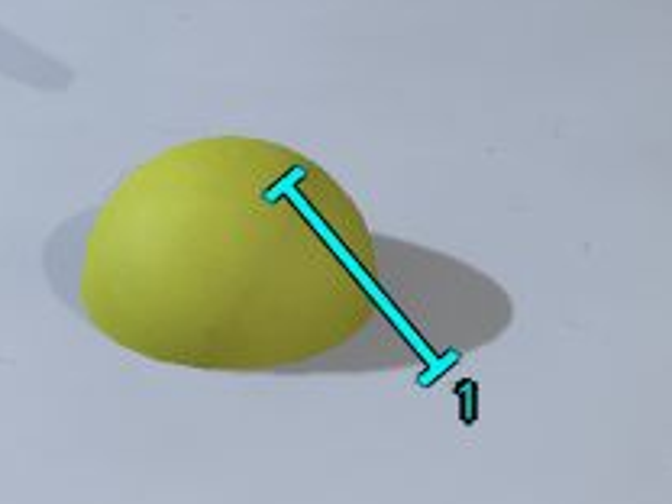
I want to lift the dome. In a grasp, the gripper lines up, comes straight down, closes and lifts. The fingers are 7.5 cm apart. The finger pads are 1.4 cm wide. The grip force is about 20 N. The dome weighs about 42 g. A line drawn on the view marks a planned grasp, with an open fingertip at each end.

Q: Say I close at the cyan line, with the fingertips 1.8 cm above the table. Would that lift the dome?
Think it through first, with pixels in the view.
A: Open fingertips: (284, 184) and (438, 368)
Way in: a finger hits the dome at (256, 138).
Answer: No
